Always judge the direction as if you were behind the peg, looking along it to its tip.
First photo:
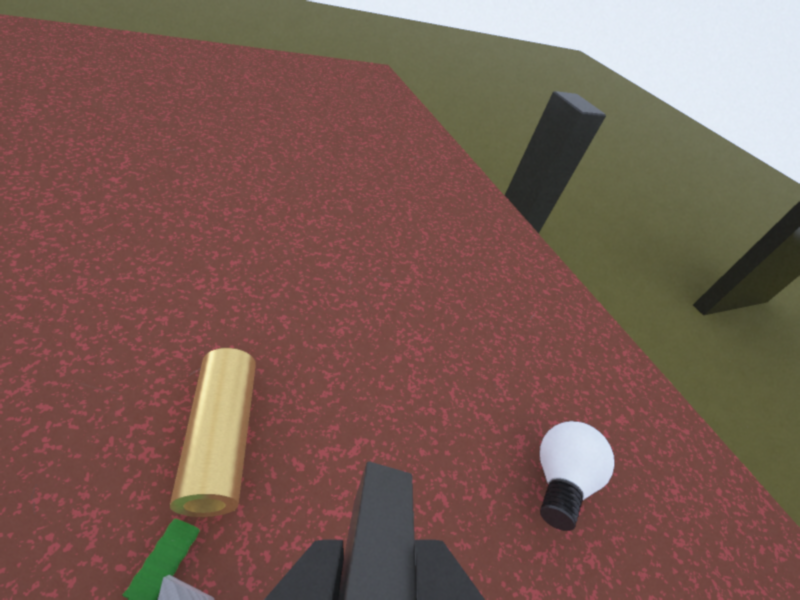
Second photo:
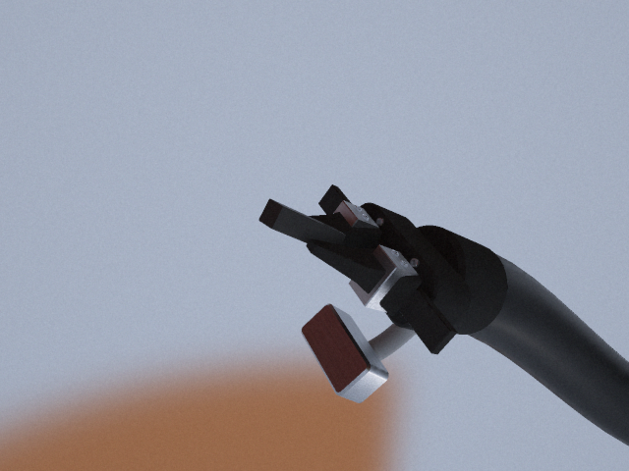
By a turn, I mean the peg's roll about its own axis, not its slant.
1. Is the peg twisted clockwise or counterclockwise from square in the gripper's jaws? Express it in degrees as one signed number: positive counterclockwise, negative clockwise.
-17.0

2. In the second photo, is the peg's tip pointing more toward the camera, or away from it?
toward

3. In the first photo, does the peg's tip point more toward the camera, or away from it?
away

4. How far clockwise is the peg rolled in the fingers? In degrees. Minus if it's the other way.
+17.0
